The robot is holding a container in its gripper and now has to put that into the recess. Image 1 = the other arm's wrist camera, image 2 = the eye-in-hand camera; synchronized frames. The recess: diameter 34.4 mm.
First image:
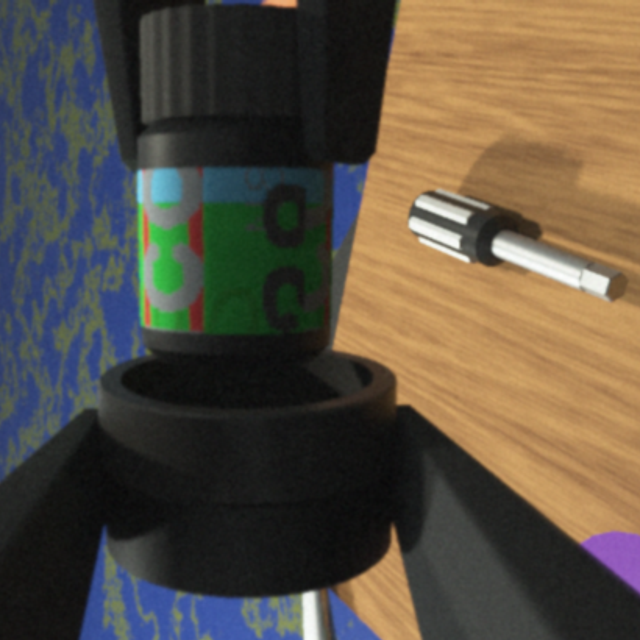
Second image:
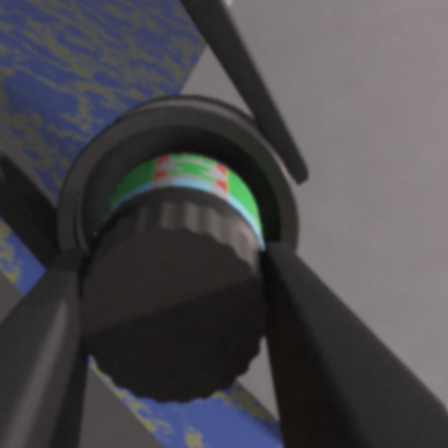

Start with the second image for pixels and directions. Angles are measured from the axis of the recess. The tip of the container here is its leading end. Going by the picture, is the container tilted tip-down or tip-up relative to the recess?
tip-up
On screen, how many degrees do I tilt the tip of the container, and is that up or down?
5°, down
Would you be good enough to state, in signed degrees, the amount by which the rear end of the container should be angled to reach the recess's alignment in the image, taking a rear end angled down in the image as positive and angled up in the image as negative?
-5°
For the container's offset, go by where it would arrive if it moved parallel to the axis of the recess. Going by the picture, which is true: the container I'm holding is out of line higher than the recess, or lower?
higher
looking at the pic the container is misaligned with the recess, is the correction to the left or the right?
to the left
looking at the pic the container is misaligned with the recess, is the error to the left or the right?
to the right
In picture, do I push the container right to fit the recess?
No
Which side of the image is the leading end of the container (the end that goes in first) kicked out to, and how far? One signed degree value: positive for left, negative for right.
2°
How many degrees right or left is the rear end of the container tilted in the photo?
2° right.
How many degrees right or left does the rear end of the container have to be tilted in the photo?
2° left.
